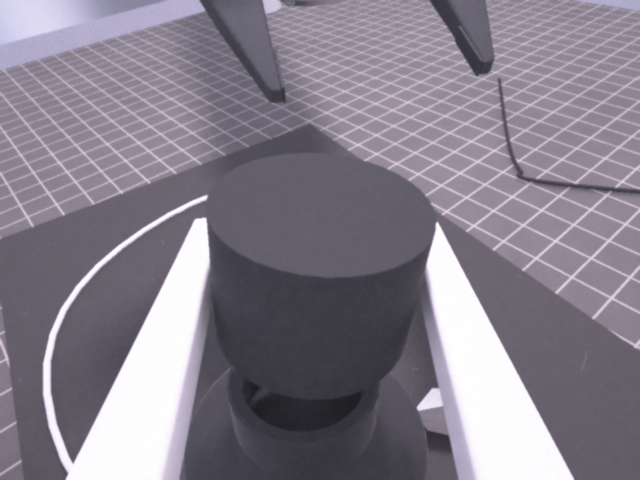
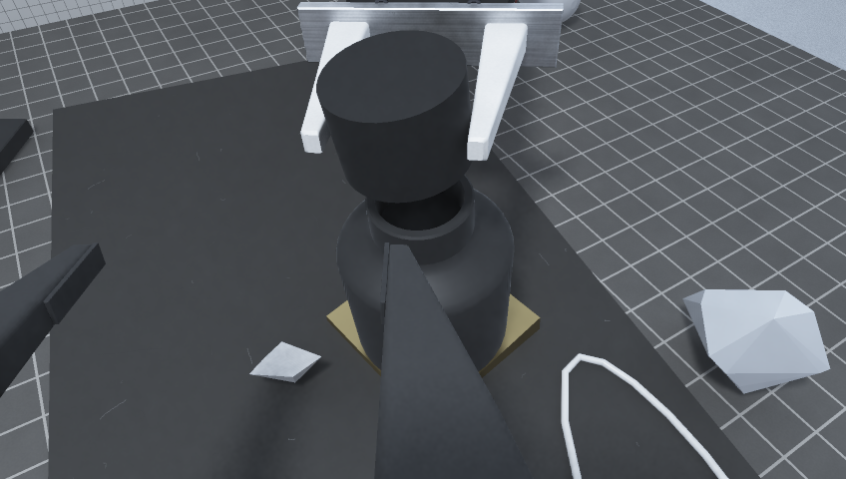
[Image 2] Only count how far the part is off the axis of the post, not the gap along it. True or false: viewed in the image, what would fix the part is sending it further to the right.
True

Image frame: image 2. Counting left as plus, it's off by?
2 mm

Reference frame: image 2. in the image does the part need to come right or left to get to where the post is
right

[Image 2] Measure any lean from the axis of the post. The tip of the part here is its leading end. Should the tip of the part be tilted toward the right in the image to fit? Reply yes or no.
no
